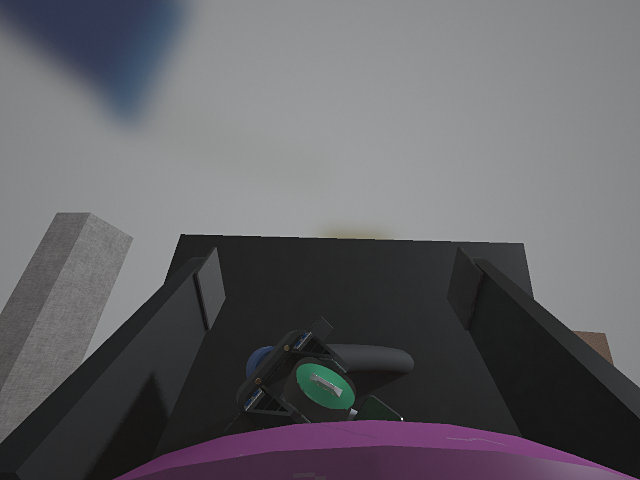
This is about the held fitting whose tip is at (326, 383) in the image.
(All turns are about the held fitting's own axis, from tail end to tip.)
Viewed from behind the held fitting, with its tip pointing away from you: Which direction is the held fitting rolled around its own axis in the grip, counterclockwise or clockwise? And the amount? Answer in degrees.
11° clockwise
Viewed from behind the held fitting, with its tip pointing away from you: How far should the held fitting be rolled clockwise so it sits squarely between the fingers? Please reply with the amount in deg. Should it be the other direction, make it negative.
-11
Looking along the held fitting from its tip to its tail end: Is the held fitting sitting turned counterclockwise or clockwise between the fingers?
Counterclockwise
